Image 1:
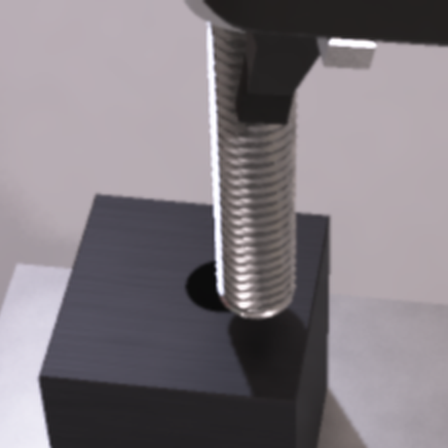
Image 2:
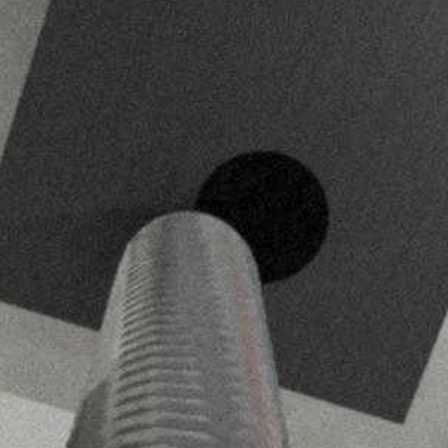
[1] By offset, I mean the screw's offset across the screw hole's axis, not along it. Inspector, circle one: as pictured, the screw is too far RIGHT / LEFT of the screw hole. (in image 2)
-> Left
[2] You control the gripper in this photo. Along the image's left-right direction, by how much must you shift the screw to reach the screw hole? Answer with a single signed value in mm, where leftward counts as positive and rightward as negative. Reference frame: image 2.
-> -11.4 mm
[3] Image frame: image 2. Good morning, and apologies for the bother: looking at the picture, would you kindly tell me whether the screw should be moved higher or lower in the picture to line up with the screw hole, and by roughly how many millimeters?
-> Higher, by 6.9 mm
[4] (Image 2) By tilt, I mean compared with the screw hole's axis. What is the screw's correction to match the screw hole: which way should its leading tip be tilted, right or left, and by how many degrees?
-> Left, 4 degrees
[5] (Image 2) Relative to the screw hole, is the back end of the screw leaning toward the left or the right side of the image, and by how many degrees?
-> Toward the left side, 4 degrees
